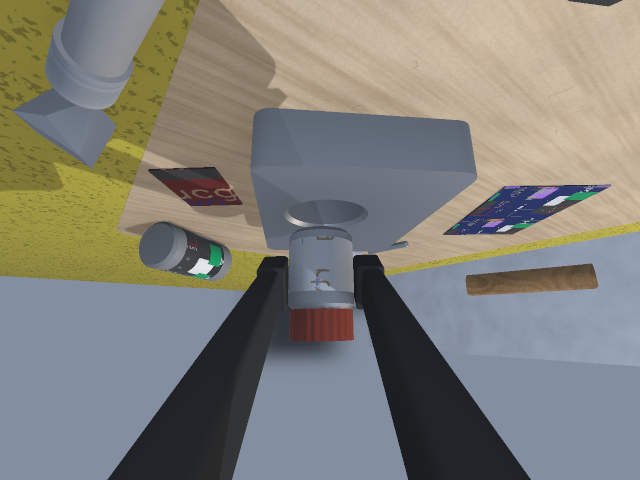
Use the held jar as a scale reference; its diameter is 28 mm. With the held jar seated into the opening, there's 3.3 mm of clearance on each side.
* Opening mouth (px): [326, 216]
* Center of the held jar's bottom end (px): [320, 234]
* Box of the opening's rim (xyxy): [288, 201, 363, 227]
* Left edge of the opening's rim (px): [288, 216]
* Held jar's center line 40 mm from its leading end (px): [321, 326]
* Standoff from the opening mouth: 8.7 mm
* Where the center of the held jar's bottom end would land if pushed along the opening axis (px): [320, 216]
